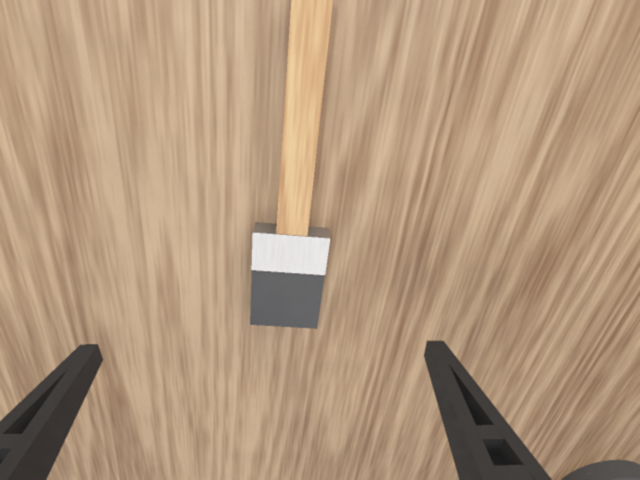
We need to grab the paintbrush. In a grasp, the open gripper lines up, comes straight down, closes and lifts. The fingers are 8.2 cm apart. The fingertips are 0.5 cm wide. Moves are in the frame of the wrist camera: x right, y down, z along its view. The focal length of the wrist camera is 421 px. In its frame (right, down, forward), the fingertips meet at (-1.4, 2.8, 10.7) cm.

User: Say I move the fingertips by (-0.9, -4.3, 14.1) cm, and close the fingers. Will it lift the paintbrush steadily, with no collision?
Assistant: Yes.

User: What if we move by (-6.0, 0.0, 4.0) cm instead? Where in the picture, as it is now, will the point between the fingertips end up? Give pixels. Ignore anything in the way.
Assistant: (108, 320)

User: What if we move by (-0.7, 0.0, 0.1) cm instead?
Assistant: (236, 349)
